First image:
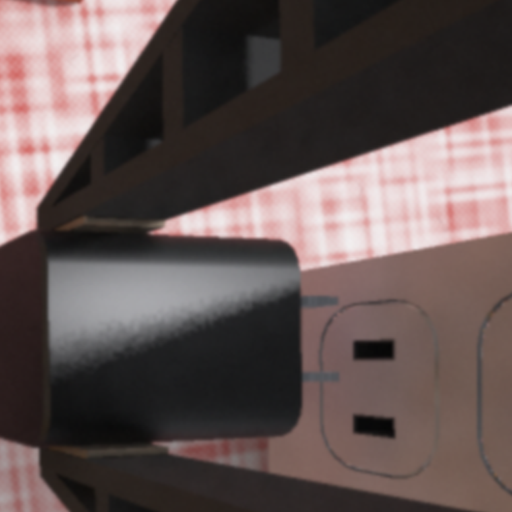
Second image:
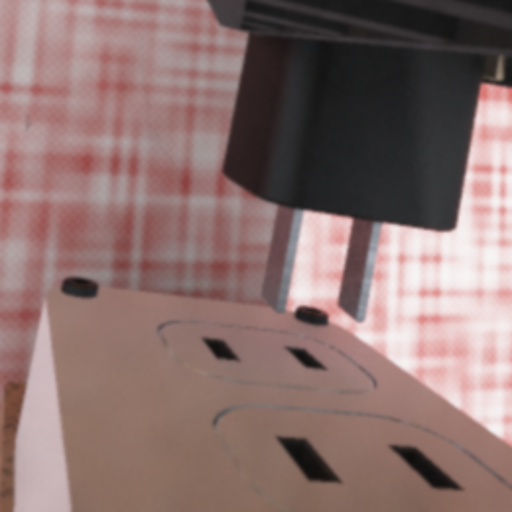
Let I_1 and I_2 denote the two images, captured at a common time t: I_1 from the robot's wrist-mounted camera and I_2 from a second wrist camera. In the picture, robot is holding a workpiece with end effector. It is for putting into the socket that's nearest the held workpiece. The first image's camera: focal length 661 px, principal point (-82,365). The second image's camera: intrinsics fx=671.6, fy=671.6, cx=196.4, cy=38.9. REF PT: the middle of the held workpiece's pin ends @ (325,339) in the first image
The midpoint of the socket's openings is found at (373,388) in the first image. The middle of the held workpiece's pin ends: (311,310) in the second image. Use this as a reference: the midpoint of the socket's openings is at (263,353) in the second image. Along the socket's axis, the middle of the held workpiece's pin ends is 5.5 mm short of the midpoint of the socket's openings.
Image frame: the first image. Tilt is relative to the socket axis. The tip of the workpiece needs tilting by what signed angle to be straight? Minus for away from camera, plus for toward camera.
+4°
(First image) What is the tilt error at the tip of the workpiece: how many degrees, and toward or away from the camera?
4° away from the camera
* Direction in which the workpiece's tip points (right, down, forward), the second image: [-0.20, 0.98, -0.06]
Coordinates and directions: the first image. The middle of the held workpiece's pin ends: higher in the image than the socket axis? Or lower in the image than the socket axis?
Higher
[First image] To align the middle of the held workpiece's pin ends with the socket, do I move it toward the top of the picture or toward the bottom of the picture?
Down
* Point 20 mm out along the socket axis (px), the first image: (265,390)
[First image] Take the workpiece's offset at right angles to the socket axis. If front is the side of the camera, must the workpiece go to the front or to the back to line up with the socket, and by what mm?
To the front, 3.9 mm.
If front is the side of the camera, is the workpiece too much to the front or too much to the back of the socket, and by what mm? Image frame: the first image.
Too much to the back, 3.9 mm.
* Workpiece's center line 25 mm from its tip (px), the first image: (198,340)
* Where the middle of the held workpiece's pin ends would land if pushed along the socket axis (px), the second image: (306,348)
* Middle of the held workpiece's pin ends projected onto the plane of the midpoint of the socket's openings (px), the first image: (353,339)
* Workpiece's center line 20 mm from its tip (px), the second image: (336,177)
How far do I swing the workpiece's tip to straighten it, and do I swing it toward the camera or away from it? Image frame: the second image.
4°, toward the camera
